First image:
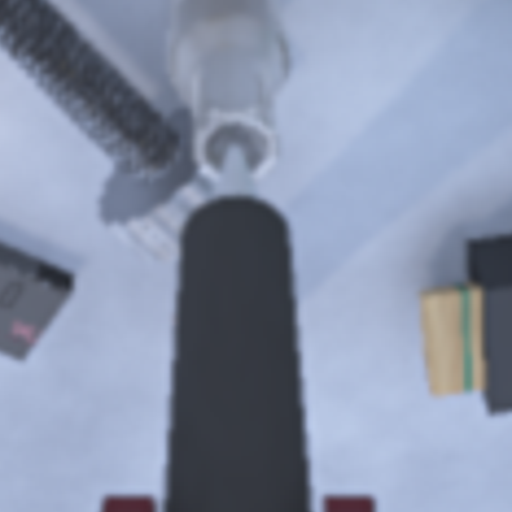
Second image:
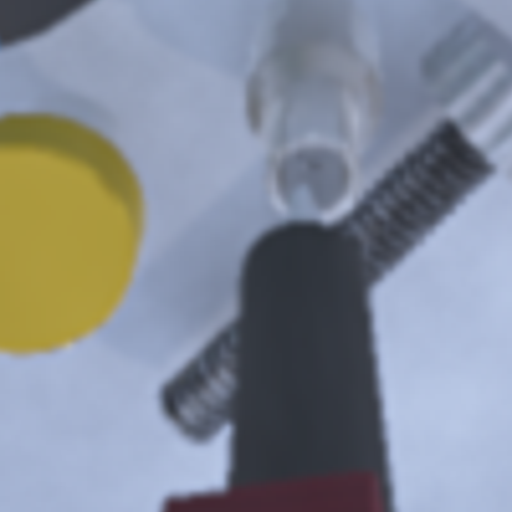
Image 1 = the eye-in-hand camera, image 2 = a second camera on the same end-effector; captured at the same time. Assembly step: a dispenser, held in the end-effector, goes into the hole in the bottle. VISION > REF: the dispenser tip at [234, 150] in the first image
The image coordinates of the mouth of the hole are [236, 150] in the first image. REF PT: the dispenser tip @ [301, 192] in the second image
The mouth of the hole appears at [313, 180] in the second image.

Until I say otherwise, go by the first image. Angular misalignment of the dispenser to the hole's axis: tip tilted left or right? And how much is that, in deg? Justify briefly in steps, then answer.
Tip at [234, 150]
50 mm back along its center line: [236, 351]
If it were straight, that would be at [249, 345]
The difference has a component of 12.8 px left
At about 7.07 px/mm, that's 12.8 / 7.07 = 1.8 mm
Its back end leans asin(1.8 / 50) = 2° that way, so its tip points right
Final answer: Right, 2 deg

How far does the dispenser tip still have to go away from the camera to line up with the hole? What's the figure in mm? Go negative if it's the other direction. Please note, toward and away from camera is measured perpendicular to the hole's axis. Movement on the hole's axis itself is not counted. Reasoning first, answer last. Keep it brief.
The first image: tip at [234, 150], hole at [236, 150]
The second image: tip at [301, 192], hole at [313, 180]
Let g be the gap along the axis, d the offset away from the first image's camera, and s the offset to the right in the first image
s ≈ -0.3 mm
In the first image it looks -0.1 mm out along the axis: 0.55 g + 0.83 d = -0.1
In the second image it looks -1.8 mm across the axis (right is positive): 0.97 d - 0.22 s = -1.8
Solving: g = 2.7 mm, d = -1.9 mm
Final answer: 1.9
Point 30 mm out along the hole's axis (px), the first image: [244, 253]
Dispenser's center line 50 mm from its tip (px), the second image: [306, 385]
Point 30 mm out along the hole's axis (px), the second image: [311, 274]
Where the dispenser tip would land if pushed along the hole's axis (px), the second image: [302, 184]
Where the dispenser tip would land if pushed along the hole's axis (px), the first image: [234, 142]
